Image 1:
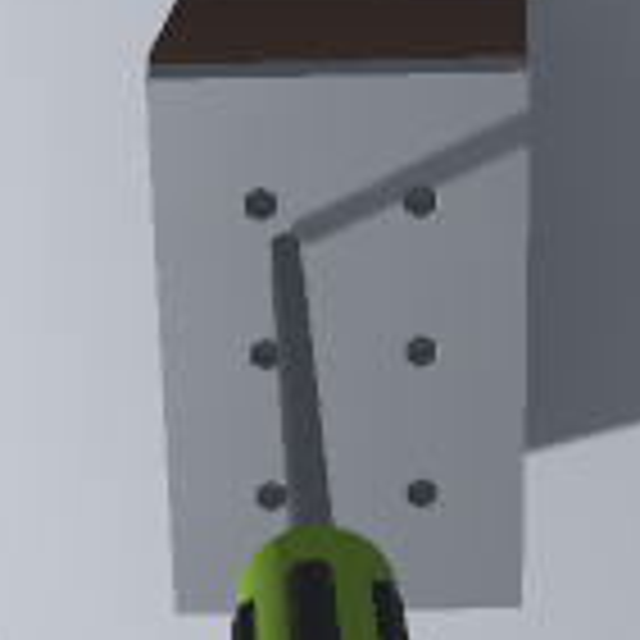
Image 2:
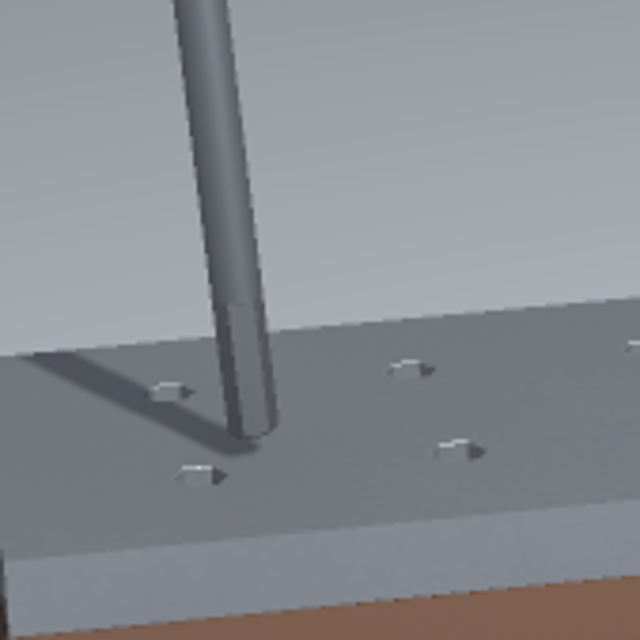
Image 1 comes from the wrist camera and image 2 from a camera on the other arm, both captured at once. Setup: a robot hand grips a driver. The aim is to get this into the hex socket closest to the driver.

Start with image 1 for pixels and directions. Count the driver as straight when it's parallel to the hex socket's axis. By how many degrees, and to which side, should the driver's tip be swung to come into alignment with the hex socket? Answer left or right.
2 degrees, right

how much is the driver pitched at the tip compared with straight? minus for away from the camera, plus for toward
-4°

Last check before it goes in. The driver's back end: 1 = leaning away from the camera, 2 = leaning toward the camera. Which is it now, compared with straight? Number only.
2
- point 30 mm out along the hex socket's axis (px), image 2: [177, 58]
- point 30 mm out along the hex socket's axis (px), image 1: [253, 310]
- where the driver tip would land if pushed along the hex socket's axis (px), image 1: [285, 239]
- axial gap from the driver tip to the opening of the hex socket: 2.0 mm

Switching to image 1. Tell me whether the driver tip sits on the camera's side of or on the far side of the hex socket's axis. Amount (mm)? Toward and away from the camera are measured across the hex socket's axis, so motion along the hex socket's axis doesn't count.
4.0 mm to the far side

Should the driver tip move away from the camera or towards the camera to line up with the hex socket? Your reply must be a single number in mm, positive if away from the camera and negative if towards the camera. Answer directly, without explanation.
-4.0
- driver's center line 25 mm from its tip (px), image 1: [292, 321]

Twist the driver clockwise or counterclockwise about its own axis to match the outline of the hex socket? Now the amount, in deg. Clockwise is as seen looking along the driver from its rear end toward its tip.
Unclear from this view: probably between 12° clockwise and 21° counterclockwise. I'd look again from closer, or from another side.
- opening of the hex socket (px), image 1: [261, 204]
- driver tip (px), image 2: [254, 431]
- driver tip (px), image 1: [285, 246]
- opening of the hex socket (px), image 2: [200, 476]
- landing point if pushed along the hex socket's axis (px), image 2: [255, 457]
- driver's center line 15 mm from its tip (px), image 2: [228, 227]

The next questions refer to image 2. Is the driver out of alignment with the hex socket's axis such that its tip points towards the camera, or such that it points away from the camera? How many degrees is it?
2° towards
